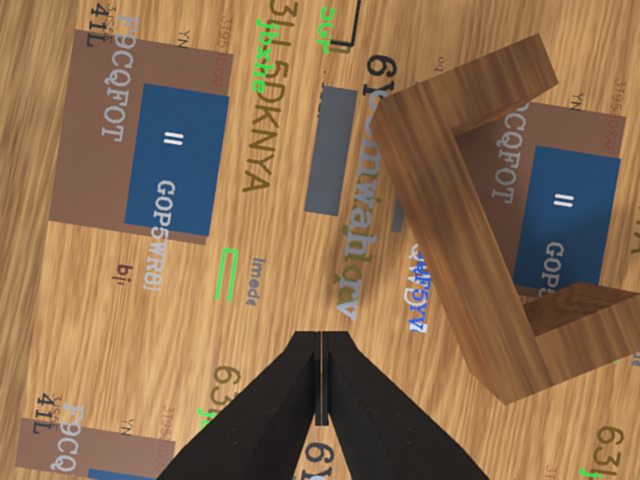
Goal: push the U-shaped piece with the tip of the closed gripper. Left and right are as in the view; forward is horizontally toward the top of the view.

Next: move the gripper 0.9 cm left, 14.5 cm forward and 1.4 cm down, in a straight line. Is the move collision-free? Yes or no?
Yes

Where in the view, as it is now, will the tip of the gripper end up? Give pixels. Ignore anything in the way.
(300, 11)

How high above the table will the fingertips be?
0.9 cm
